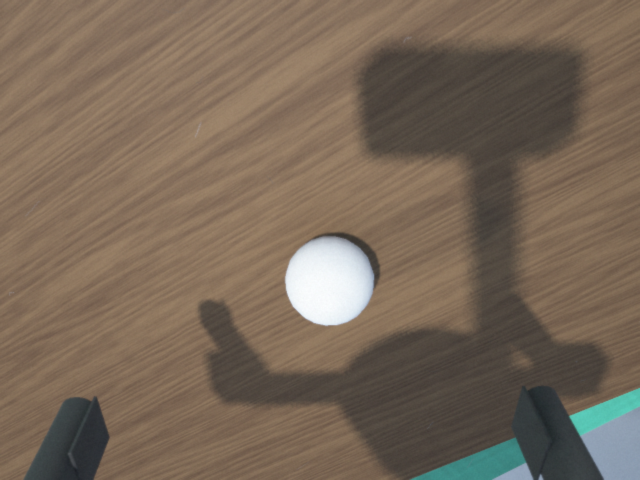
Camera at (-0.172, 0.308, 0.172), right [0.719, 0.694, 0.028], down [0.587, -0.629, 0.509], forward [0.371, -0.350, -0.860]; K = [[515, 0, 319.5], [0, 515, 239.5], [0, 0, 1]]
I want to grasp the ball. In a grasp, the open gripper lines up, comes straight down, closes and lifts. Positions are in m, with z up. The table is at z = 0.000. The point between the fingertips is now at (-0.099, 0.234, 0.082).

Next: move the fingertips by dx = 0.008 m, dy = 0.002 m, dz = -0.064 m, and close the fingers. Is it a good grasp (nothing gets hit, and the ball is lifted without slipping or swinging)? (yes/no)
yes

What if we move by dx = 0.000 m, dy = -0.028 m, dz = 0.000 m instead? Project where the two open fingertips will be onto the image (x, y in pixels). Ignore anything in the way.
(47, 469) and (432, 459)
